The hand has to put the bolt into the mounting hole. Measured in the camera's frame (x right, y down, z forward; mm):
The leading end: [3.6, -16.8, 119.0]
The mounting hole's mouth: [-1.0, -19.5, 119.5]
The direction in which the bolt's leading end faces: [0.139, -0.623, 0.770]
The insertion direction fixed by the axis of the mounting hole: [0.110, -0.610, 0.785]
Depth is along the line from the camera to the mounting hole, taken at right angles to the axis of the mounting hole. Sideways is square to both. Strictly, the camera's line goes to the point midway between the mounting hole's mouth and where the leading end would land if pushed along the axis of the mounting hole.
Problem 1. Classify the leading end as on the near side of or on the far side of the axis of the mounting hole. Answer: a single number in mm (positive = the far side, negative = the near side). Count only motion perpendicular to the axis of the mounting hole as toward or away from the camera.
1.0

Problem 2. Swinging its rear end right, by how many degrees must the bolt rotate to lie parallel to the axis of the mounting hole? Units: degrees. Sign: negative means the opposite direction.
1

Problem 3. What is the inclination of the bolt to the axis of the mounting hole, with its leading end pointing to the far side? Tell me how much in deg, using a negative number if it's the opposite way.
-1

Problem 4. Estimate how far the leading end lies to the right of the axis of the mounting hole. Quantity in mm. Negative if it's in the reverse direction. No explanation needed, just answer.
5.0
